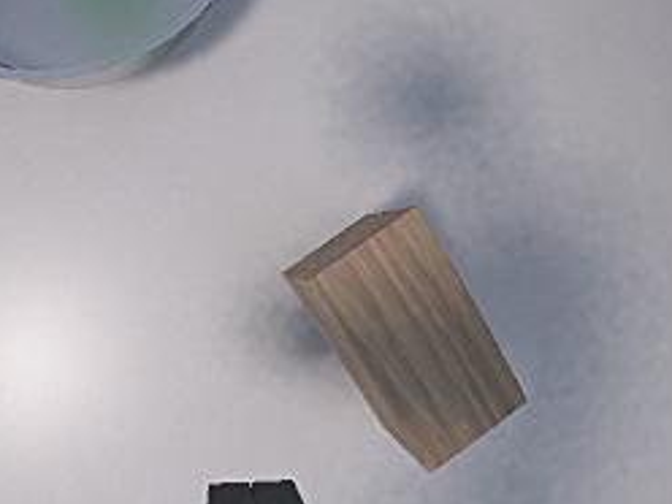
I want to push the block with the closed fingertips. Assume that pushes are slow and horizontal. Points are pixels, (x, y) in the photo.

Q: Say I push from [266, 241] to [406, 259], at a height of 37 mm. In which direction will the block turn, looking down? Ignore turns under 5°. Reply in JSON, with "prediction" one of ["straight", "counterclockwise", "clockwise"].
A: {"prediction": "clockwise"}
